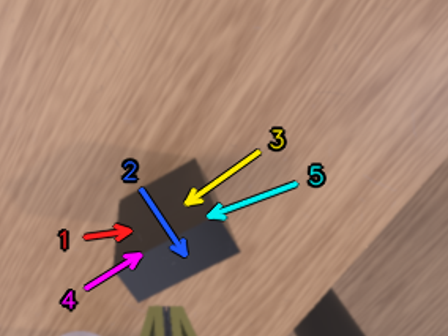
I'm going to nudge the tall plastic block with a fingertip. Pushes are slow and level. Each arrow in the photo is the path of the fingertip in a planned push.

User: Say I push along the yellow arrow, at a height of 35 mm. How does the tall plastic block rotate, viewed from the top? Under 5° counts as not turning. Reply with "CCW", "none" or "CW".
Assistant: none
